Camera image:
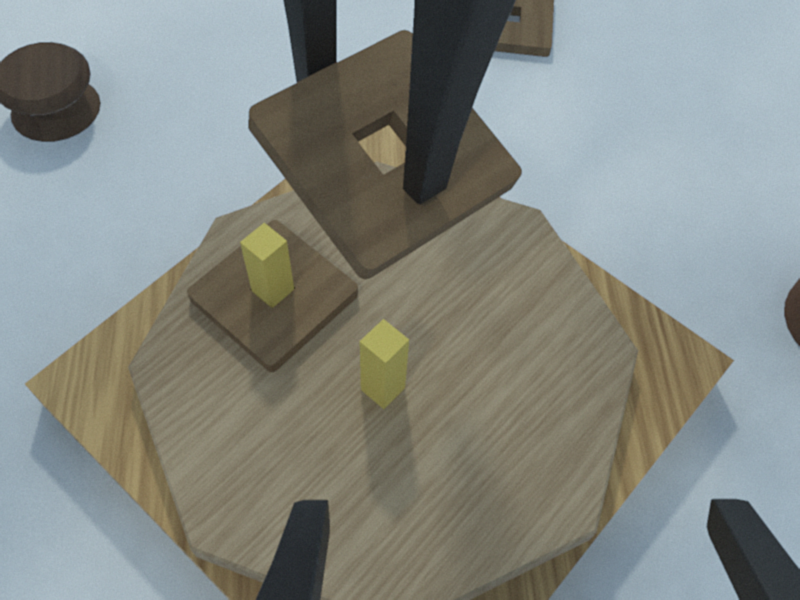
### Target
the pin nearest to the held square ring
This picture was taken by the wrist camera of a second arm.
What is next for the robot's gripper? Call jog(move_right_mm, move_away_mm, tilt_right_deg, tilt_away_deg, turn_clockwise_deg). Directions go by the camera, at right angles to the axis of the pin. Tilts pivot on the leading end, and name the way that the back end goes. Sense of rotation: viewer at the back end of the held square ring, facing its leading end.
jog(1.3, -3.7, -10, 10, -10)

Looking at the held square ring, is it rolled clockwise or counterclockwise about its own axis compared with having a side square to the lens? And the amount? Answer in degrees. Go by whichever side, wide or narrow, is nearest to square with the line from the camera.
36° clockwise

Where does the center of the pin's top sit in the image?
[384, 340]

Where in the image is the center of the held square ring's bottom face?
[383, 156]

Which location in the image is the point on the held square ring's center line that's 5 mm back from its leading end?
[388, 142]

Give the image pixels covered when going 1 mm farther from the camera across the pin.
3.2

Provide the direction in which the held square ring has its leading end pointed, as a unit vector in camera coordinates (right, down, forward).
[-0.20, 0.34, 0.92]

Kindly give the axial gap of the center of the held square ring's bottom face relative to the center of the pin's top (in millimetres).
71.7

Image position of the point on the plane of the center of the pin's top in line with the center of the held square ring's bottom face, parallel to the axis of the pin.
[380, 328]

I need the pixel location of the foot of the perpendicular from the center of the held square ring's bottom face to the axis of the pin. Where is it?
[389, 170]
